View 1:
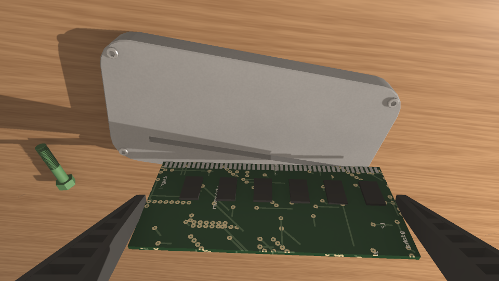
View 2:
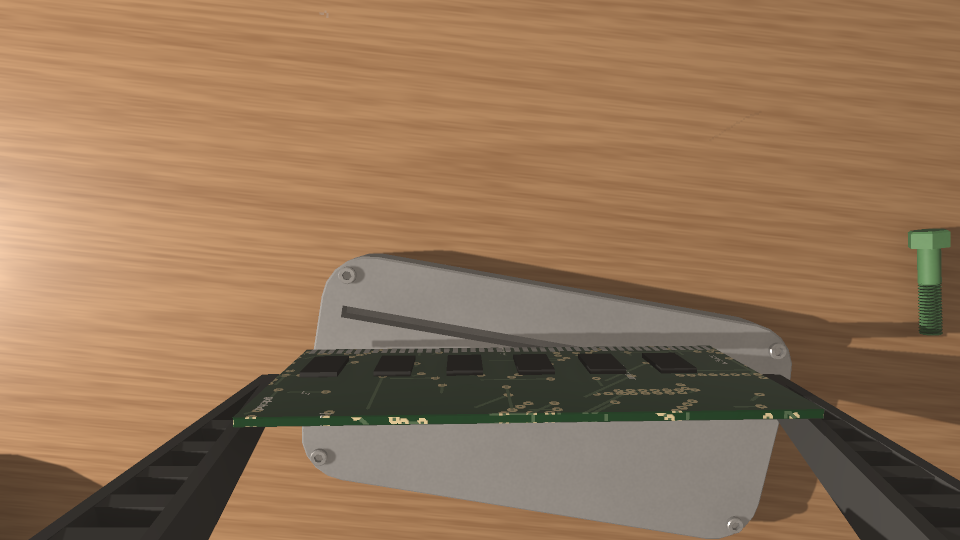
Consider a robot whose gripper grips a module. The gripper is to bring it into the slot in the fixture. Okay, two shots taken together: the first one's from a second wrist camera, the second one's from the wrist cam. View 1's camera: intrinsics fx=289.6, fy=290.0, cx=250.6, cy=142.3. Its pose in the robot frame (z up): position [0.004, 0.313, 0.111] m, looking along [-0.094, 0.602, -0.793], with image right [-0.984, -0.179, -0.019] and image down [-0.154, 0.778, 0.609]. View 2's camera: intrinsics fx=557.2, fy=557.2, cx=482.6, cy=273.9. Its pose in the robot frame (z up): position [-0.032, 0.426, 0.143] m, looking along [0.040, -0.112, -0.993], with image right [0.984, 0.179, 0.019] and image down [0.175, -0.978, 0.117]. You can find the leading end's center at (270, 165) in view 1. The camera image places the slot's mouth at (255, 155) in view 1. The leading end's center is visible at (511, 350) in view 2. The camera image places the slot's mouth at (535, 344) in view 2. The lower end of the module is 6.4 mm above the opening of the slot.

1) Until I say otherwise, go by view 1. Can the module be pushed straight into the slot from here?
Not yet. Turn the module 10° clockwise, as seen from its rear end. Move the module 6 mm left. Then push it straight in.
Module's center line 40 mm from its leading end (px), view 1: (271, 247)
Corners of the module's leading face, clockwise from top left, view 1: (168, 161), (373, 166), (372, 169), (169, 164)
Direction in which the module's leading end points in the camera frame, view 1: [0.04, -0.61, 0.79]
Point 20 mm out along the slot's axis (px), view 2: (545, 368)
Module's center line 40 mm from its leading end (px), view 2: (533, 413)
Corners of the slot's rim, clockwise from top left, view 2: (347, 306), (719, 371), (717, 382), (345, 318)
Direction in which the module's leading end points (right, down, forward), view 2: [-0.04, -0.12, 0.99]
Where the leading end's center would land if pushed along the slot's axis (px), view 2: (509, 344)
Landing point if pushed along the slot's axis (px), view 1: (269, 155)
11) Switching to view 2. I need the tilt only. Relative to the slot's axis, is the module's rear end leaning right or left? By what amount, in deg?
Right, 1°
